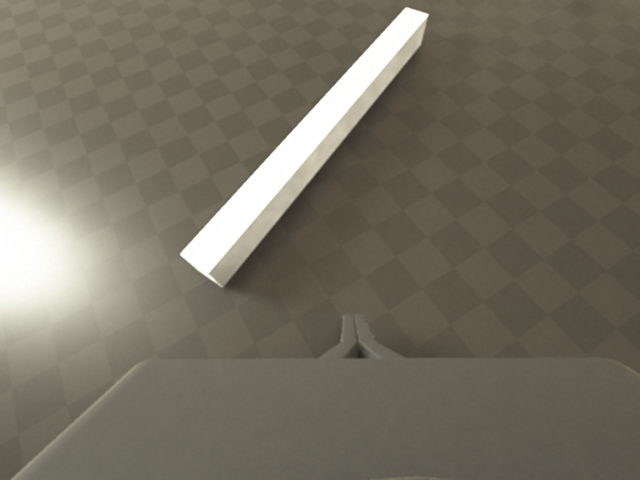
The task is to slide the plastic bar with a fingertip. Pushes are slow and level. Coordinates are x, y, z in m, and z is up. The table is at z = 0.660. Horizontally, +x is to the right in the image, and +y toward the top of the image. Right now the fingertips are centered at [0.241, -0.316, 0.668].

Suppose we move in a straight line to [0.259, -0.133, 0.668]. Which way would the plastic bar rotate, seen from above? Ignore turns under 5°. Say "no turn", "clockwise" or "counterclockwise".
counterclockwise

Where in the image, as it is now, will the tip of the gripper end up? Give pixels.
[367, 73]

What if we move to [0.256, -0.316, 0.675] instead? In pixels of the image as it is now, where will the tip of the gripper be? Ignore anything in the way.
[388, 326]

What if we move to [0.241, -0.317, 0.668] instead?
[353, 332]

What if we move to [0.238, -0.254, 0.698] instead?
[345, 183]

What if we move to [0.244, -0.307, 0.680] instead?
[361, 305]

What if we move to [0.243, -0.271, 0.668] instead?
[354, 243]
